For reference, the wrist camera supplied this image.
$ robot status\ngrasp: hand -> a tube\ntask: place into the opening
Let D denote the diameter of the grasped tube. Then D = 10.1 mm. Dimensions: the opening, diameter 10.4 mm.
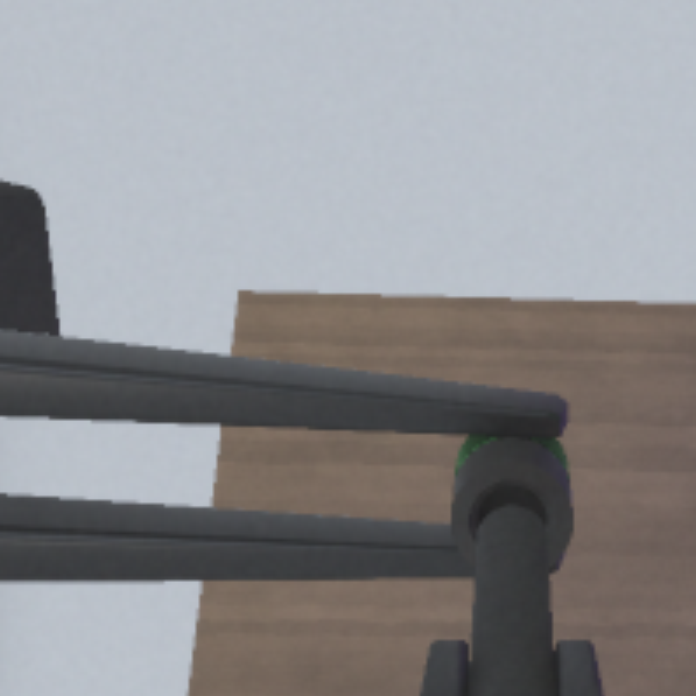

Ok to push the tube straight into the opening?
Yes. It's lined up and straight, so slide it straight in.
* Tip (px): (512, 539)
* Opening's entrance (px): (512, 521)
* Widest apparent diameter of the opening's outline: 71 px
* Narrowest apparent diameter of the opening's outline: 67 px
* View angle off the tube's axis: 21 degrees
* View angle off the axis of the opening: 20 degrees
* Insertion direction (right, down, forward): [0.00, -0.46, 0.89]
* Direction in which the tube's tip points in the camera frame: [0.00, -0.46, 0.89]
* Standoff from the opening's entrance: 7 mm
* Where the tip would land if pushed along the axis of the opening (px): (512, 521)
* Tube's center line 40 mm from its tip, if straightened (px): (512, 657)
